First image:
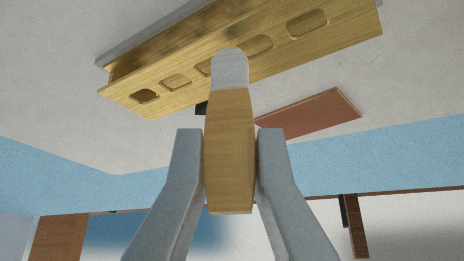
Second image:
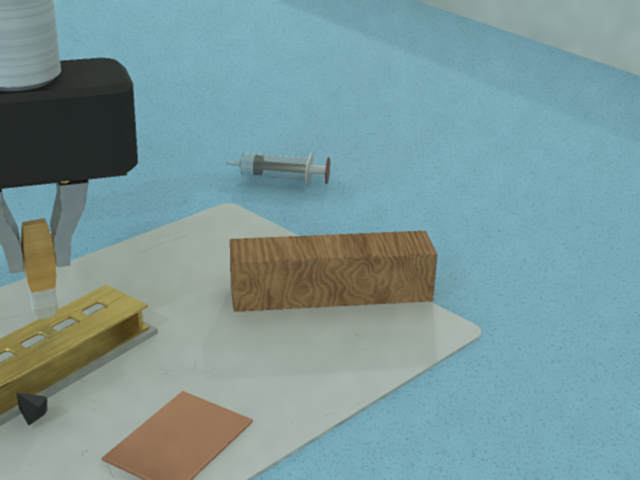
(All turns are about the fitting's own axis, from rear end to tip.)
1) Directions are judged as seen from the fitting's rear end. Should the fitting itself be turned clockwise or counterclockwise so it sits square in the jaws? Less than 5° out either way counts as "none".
Clockwise
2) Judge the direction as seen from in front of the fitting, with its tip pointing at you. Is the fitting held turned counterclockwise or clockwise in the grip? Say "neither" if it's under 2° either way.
Clockwise
